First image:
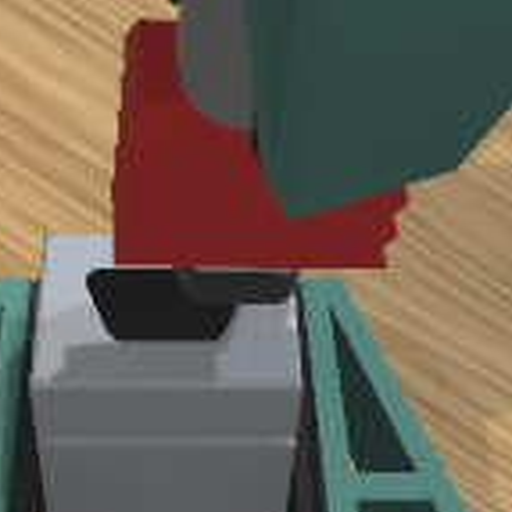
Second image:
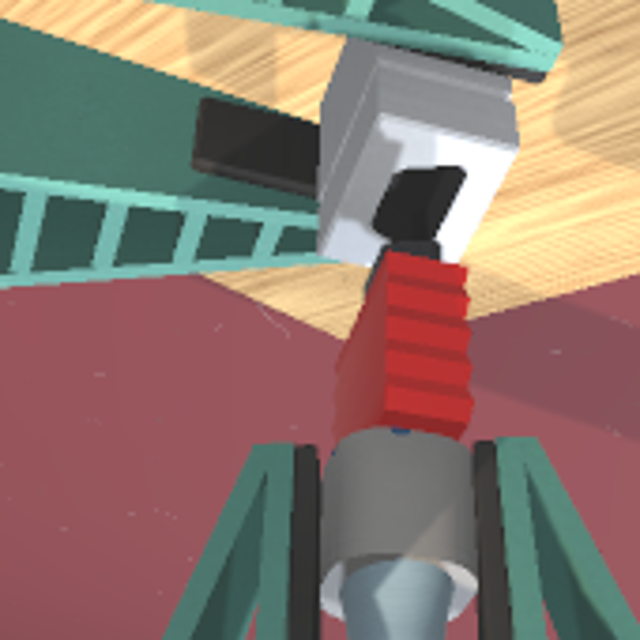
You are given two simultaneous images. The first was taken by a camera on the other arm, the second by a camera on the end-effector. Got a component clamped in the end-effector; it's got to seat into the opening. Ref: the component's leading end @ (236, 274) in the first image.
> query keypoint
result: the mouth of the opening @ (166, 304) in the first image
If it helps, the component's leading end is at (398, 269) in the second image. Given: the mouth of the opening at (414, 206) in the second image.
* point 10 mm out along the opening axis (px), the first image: (166, 214)
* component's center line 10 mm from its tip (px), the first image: (255, 180)
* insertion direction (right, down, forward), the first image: [0.00, 0.73, 0.68]
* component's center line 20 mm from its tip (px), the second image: (397, 463)
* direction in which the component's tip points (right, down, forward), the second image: [0.03, -0.75, 0.67]
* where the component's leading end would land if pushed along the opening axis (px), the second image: (397, 242)
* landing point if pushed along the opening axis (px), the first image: (234, 303)
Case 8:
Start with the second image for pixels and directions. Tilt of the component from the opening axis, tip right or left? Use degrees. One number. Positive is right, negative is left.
1.9
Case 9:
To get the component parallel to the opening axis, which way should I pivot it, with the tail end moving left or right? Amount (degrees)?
1.9° right
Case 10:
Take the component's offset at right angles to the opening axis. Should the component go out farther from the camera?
No
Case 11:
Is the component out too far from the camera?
Yes
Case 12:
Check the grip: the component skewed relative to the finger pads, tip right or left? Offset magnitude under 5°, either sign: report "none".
none
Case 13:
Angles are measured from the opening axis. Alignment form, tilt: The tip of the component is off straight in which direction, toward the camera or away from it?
The tip is off straight by 4.4° toward the camera.
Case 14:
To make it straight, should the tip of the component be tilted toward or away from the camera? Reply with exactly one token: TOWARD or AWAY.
AWAY
